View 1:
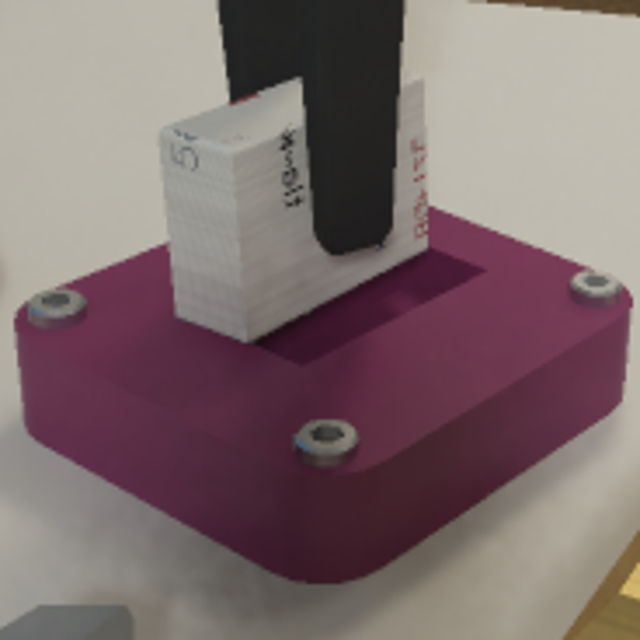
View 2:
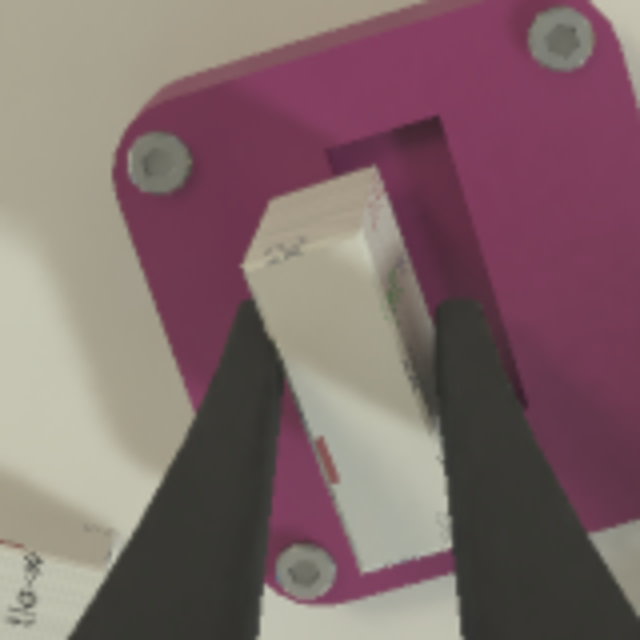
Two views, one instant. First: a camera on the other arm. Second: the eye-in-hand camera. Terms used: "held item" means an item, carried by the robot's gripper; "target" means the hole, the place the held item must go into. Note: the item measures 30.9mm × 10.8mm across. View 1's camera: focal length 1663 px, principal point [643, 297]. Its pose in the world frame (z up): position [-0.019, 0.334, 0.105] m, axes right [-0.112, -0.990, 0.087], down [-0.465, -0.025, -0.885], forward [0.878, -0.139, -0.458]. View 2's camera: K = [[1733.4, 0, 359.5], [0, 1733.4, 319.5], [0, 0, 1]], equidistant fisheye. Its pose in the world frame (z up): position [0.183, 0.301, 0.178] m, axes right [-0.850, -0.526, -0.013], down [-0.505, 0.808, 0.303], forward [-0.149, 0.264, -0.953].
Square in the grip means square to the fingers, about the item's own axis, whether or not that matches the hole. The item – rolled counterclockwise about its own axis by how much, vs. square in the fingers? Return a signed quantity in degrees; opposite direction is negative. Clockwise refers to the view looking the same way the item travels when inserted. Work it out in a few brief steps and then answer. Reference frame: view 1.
Across its leading end, its midline runs from [277, 273] to [340, 295]
Square in the fingers, that would run from [288, 269] to [328, 299]
So it's rolled about 19° counterclockwise
Final answer: 19
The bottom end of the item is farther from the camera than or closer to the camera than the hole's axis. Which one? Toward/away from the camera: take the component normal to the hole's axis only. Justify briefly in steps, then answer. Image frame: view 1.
View 1: leading end at [308, 284], hole at [363, 299]
View 2: leading end at [375, 323], hole at [429, 282]
Let g be the gap along the axis, d the offset away from view 1's camera, and s the offset to the right in view 1
s ≈ -6.2 mm
In view 1 it looks 1.7 mm out along the axis: 0.88 g + 0.47 d + 0.01 s = 1.7
In view 2 it looks -5.7 mm across the axis (right is positive): -0.82 d + 0.57 s = -5.7
Solving: g = 0.6 mm, d = 2.6 mm
Final answer: farther
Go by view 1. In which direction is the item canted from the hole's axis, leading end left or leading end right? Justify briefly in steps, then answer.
Leading end at [308, 284]
20 mm back along its center line: [298, 121]
If it were straight, that would be at [307, 123]
The difference has a component of 9.1 px left
At about 9.16 px/mm, that's 9.1 / 9.16 = 1.0 mm
Its back end leans asin(1.0 / 20) = 3° that way, so its leading end points right
Final answer: right
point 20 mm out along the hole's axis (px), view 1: [364, 138]
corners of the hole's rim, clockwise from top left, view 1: [225, 330], [415, 241], [488, 270], [301, 366]
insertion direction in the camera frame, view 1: [-0.09, 0.88, 0.46]
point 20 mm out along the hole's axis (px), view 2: [435, 346]
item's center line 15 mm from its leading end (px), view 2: [366, 378]
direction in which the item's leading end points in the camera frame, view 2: [0.07, -0.33, 0.94]
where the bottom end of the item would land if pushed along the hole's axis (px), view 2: [375, 322]
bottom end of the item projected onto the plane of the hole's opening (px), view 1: [308, 288]
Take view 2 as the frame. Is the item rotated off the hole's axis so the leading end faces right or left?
right
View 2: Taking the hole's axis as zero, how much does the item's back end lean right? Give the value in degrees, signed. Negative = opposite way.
-3
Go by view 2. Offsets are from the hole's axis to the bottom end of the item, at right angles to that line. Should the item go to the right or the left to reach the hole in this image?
The right
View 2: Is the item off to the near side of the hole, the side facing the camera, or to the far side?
far
